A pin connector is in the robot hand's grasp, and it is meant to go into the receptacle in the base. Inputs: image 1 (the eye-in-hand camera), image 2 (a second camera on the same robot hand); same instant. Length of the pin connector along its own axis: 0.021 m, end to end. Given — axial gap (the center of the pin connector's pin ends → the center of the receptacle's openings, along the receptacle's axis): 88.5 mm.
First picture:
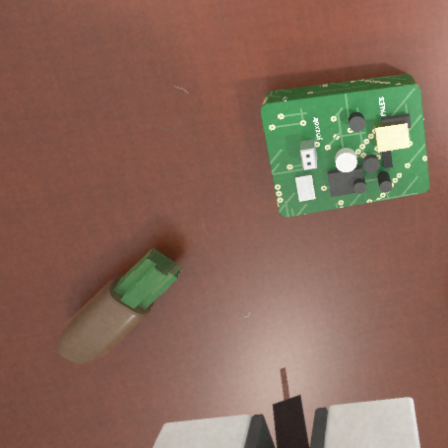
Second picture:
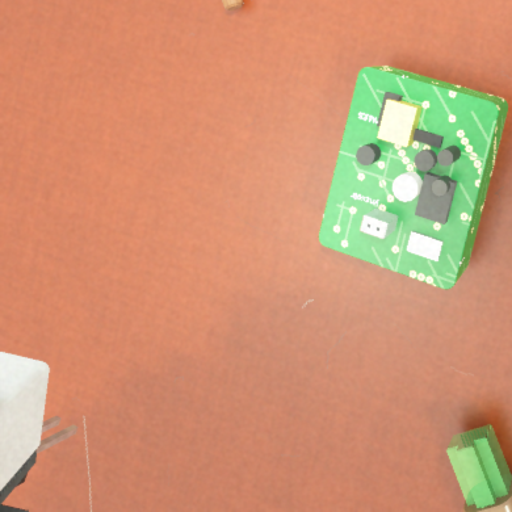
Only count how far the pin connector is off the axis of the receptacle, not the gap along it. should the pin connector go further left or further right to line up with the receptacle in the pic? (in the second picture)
further right
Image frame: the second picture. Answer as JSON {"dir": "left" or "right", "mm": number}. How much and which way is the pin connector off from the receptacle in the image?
{"dir": "left", "mm": 3.0}
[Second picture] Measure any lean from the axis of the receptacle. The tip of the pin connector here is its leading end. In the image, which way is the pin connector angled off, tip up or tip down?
Tip down
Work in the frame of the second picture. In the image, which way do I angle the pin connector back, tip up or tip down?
Tip up
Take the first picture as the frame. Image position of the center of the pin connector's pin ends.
x=284, y=377
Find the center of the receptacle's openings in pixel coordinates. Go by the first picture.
x=308, y=159
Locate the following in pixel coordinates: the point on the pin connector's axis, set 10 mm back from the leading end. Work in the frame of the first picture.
x=291, y=432
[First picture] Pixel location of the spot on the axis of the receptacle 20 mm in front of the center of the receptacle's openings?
x=306, y=188
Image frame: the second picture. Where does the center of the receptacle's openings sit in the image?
x=373, y=227
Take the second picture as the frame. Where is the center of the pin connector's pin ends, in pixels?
x=66, y=424
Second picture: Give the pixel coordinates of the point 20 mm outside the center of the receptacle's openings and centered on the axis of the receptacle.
x=338, y=251
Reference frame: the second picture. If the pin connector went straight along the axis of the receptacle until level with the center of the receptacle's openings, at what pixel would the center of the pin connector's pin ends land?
x=361, y=227
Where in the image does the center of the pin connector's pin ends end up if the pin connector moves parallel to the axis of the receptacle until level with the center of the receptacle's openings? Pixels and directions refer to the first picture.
x=304, y=151
